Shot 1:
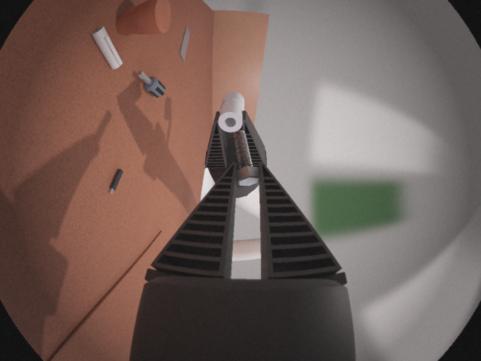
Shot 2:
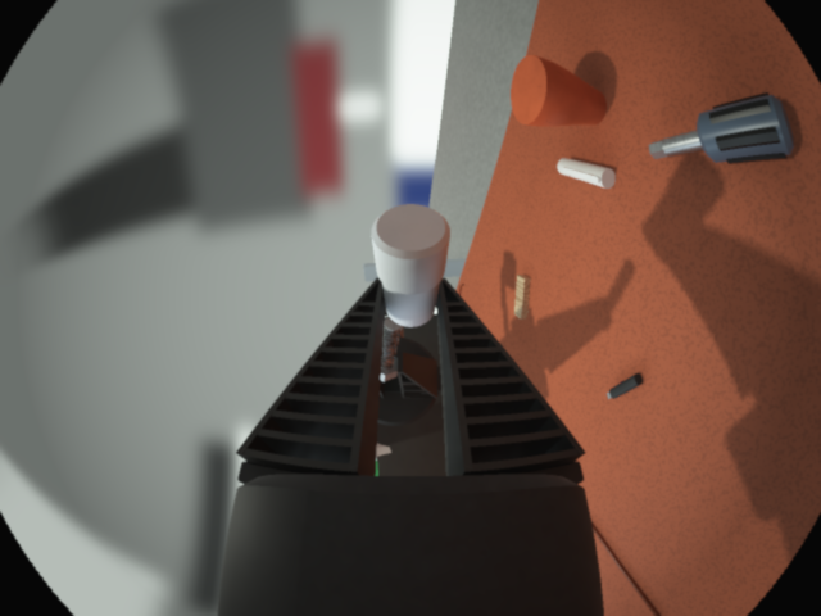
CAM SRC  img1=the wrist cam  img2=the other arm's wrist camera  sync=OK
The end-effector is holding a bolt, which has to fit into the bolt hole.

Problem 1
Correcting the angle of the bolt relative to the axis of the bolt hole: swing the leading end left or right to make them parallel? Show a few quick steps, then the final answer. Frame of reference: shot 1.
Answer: Leading end at (239, 133)
30 mm back along its center line: (245, 164)
If it were straight, that would be at (238, 158)
The difference has a component of 8.4 px right
At about 1.36 px/mm, that's 8.4 / 1.36 = 6.2 mm
Its rear end leans asin(6.2 / 30) = 12° that way, so its leading end points left
Answer: Right
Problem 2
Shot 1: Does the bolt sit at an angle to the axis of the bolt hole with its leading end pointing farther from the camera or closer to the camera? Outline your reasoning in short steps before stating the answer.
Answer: Leading end at (239, 133)
30 mm back along its center line: (245, 164)
If it were straight, that would be at (238, 158)
The difference has a component of 7.0 px farther from the camera
At about 0.96 px/mm, that's 7.0 / 0.96 = 7.3 mm
Its rear end leans asin(7.3 / 30) = 14° that way, so its leading end points closer to the camera
Answer: Closer
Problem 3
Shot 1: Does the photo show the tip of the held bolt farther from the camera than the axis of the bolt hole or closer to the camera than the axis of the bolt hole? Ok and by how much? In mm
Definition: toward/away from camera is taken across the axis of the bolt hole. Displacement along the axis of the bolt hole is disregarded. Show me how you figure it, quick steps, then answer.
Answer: Leading end at (239, 133), bolt hole at (230, 122)
Gap along the axis ≈ 19.9 mm
Pushed straight in, it lands at (240, 121)
Its miss has a component of 1.7 px closer to the camera
Scale that way ≈ 0.89 px/mm
Offset = 1.7 / 0.89 = 1.9 mm
Answer: Closer, 1.9 mm
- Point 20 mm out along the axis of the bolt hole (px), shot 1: (228, 134)
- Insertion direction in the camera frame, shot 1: [0.02, -0.77, 0.64]
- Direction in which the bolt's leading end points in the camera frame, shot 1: [-0.16, -0.90, 0.41]
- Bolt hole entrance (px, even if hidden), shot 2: (410, 304)
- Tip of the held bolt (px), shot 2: (393, 323)
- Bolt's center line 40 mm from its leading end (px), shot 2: (384, 366)
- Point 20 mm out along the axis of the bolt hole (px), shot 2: (410, 324)
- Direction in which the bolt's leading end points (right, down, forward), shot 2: [0.18, -0.74, -0.65]
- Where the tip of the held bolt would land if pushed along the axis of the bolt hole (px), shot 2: (390, 303)
